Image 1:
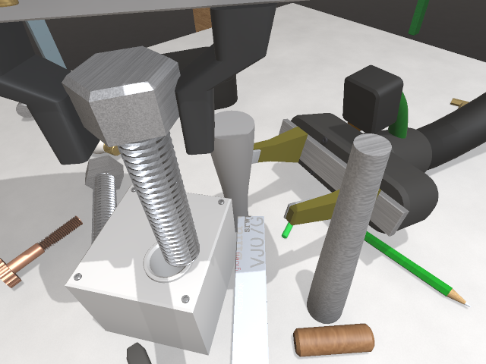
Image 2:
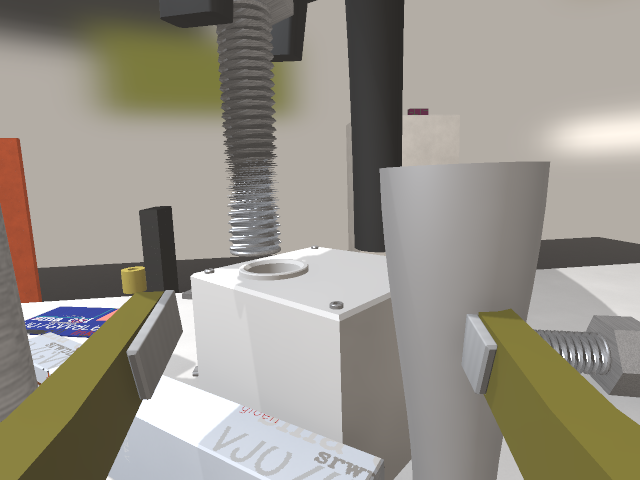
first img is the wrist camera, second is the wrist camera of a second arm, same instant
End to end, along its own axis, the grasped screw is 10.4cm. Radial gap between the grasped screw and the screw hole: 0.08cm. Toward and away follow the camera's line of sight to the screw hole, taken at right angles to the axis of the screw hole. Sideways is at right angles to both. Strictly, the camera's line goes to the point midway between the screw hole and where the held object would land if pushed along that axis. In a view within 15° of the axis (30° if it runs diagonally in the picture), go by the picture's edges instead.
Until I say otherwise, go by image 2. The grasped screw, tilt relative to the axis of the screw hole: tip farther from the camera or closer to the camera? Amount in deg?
closer, 0.3°
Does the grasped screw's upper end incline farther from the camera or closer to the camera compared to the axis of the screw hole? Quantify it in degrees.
farther, 0.3°
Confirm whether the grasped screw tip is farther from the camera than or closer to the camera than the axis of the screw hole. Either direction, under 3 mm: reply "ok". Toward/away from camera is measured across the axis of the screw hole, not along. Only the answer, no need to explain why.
closer
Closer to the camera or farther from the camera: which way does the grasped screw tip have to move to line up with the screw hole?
farther
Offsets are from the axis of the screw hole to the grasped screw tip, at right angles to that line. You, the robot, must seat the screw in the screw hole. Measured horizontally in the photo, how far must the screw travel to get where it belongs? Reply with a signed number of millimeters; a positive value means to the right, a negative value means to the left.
+6.7 mm
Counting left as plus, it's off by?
6.7 mm
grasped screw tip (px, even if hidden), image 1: (182, 251)
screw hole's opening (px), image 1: (168, 257)
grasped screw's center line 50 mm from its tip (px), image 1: (160, 187)
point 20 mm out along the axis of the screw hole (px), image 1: (160, 236)
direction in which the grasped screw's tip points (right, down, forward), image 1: [0.06, 0.71, 0.70]
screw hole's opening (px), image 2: (273, 265)
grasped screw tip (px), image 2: (255, 251)
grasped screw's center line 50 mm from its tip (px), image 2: (248, 116)
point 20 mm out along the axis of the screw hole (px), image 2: (271, 216)
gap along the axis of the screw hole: 7.4 mm
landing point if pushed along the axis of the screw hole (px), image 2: (257, 270)
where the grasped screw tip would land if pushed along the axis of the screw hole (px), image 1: (184, 259)
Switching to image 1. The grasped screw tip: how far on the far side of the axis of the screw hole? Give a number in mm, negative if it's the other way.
-4.9
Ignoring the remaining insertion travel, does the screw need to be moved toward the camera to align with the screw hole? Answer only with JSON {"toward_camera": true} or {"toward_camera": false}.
{"toward_camera": false}
